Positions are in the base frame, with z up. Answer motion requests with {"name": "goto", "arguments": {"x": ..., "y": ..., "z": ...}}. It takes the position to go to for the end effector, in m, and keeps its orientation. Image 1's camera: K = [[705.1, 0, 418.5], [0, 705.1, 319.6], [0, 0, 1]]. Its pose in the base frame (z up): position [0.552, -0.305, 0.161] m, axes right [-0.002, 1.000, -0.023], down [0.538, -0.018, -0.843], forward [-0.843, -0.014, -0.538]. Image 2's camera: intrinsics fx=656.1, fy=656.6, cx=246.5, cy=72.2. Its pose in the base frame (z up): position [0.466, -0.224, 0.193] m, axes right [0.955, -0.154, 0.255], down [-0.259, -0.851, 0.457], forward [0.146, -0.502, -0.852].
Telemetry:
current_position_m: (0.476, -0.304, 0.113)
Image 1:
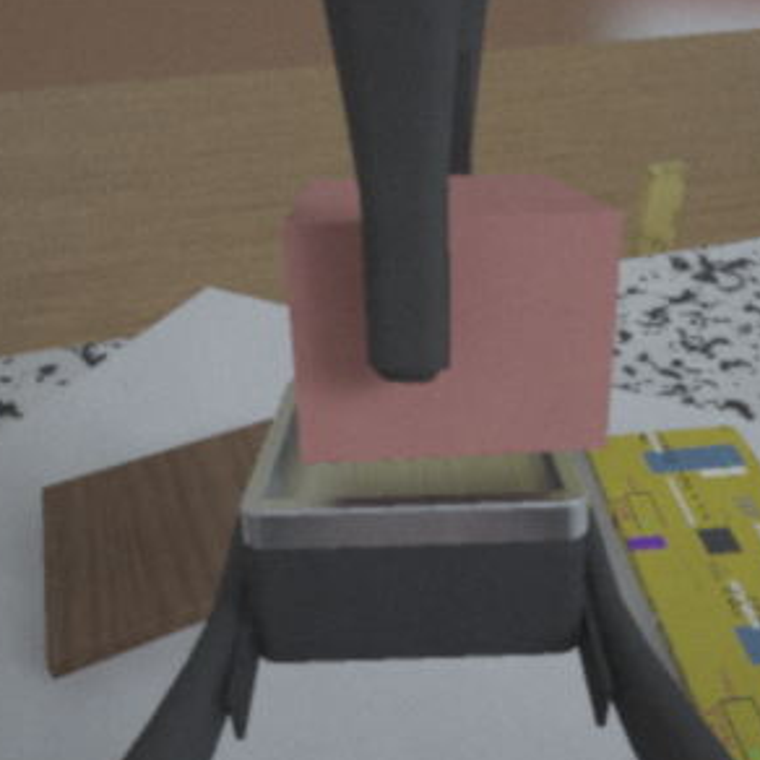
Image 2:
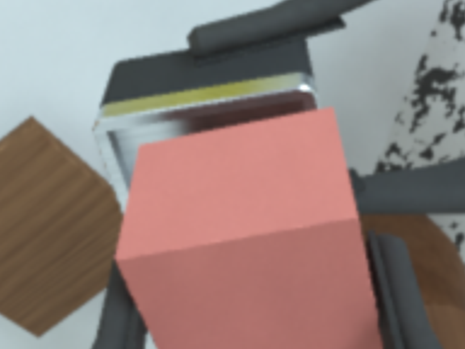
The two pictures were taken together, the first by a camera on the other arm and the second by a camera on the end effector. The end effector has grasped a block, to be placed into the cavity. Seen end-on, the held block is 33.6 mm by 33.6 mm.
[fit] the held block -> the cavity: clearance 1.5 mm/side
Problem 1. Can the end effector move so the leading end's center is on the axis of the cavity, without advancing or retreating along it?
{"name": "goto", "arguments": {"x": 0.469, "y": -0.308, "z": 0.111}}
